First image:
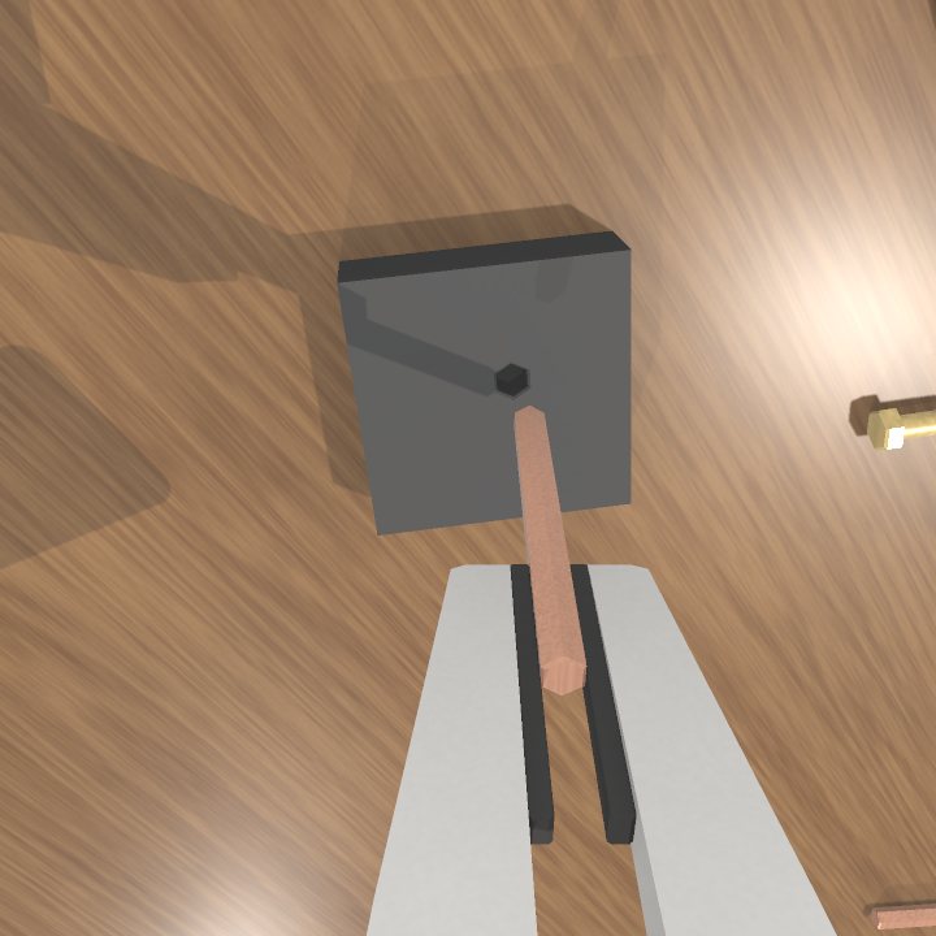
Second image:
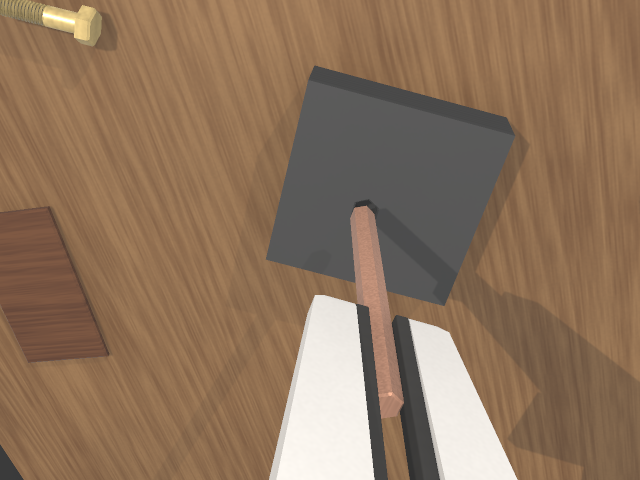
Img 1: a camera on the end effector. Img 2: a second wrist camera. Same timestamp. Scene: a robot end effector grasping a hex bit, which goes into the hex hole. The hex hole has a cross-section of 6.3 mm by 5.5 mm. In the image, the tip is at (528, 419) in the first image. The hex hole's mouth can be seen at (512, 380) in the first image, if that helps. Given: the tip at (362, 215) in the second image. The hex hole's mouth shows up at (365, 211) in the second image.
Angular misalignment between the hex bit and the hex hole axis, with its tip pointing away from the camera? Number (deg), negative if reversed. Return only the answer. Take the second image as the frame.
0

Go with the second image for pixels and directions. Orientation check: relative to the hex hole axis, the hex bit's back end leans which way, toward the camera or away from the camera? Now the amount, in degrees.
0°

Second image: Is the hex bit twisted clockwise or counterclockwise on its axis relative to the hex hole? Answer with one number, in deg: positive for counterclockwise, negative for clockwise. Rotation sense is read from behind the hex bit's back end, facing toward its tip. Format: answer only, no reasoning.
-5

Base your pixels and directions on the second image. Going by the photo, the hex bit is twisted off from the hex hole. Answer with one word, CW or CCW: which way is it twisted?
CW

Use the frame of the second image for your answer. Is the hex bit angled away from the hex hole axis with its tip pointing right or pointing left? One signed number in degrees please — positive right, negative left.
-6

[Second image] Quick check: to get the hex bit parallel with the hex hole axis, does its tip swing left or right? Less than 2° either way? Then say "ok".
Right

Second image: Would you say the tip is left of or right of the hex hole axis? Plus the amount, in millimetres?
Left, 1 mm

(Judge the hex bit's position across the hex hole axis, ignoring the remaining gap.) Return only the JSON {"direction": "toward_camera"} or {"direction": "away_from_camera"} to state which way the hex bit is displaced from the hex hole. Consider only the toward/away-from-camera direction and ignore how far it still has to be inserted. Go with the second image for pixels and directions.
{"direction": "toward_camera"}

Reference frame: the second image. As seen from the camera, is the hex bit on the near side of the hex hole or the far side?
near

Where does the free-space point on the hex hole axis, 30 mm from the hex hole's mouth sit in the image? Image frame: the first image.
(541, 461)

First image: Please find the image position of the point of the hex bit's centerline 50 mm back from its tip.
(554, 609)

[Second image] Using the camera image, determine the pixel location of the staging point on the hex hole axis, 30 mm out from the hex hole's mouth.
(359, 277)

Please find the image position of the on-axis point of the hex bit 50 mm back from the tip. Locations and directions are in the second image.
(379, 356)

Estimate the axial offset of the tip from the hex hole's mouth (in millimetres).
9 mm

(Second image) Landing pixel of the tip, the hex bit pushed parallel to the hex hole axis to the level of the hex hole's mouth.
(363, 198)

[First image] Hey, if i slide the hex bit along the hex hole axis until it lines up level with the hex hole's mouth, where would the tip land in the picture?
(520, 397)

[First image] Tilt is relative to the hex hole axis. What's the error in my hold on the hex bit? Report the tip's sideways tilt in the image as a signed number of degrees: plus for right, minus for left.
6°

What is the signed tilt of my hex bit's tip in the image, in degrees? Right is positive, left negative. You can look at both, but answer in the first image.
6°
